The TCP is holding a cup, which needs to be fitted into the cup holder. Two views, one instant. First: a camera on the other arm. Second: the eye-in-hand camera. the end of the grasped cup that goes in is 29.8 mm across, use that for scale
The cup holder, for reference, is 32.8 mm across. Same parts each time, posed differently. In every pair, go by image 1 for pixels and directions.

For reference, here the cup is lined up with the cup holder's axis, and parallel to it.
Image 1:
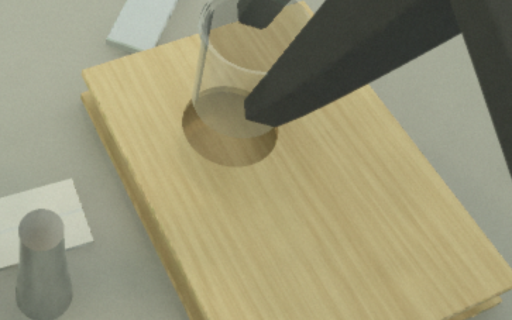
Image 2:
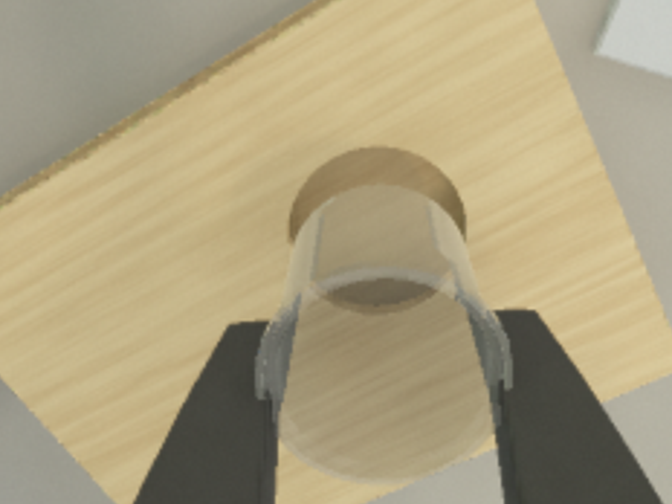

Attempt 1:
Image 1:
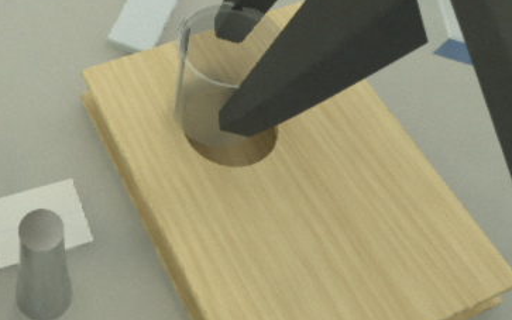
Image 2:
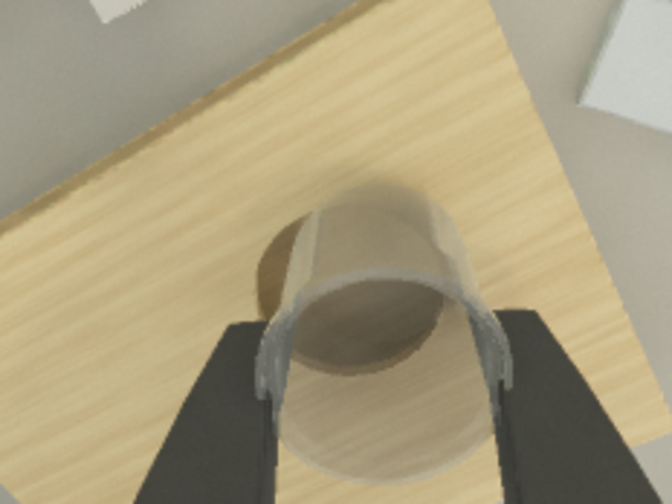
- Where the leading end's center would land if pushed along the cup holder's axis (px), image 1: (214, 111)
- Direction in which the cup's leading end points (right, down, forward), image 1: [-0.04, 0.64, 0.77]
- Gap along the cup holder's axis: 1 mm

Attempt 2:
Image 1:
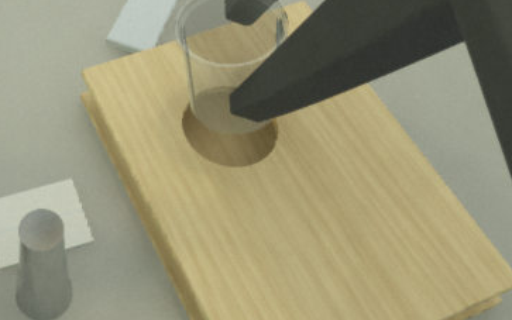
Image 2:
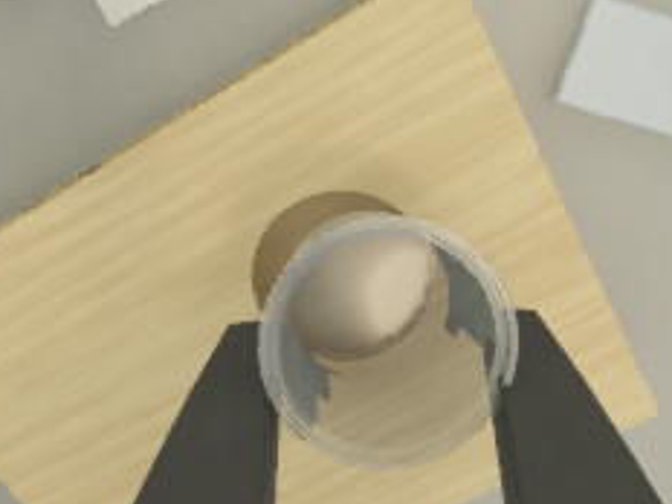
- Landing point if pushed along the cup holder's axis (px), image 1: (230, 114)
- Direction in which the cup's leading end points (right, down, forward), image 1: [0.14, 0.68, 0.72]
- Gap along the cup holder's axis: 9 mm

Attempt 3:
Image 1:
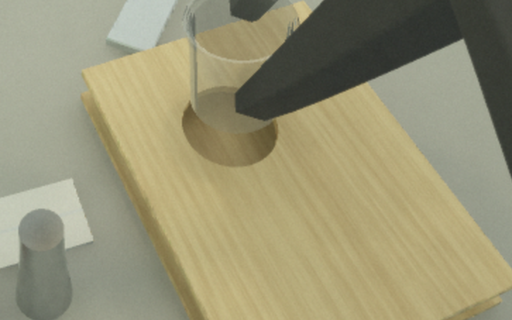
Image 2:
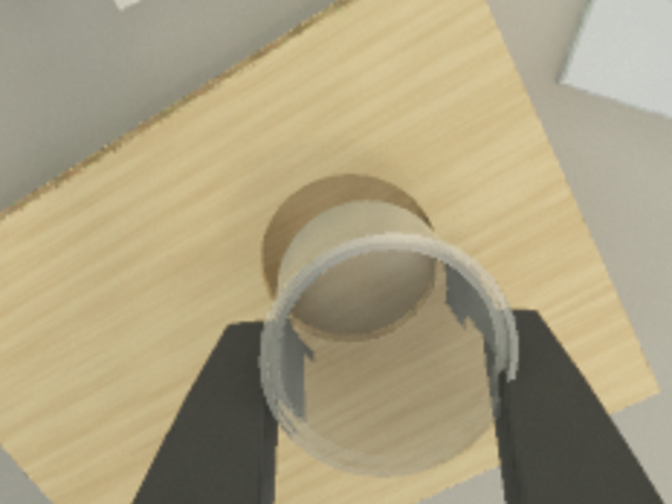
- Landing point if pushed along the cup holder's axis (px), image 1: (229, 119)
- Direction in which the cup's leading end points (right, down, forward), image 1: [0.07, 0.69, 0.72]
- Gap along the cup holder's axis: 13 mm
